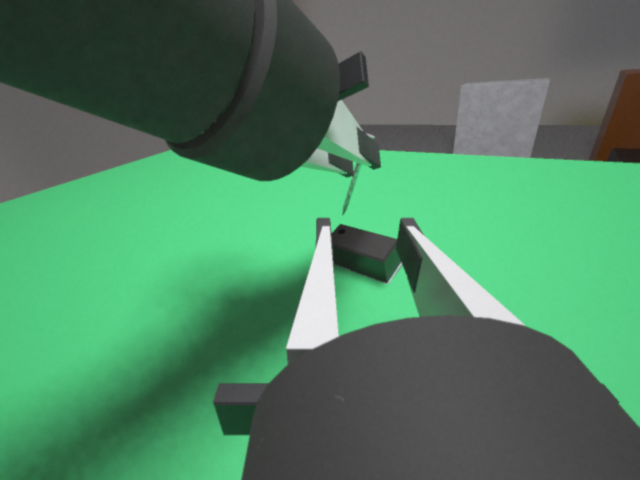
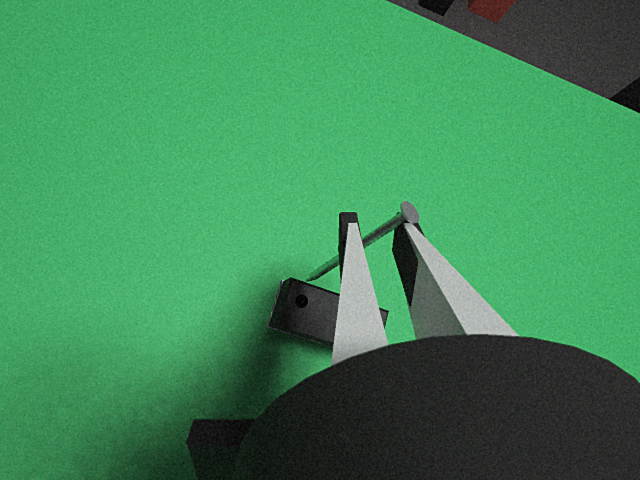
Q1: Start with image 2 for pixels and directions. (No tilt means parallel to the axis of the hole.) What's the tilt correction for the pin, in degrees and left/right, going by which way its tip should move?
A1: 23° right
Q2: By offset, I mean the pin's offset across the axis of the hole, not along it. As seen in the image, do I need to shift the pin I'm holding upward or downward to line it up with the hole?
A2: downward
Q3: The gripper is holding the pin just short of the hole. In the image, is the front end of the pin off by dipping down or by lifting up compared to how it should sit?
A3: down
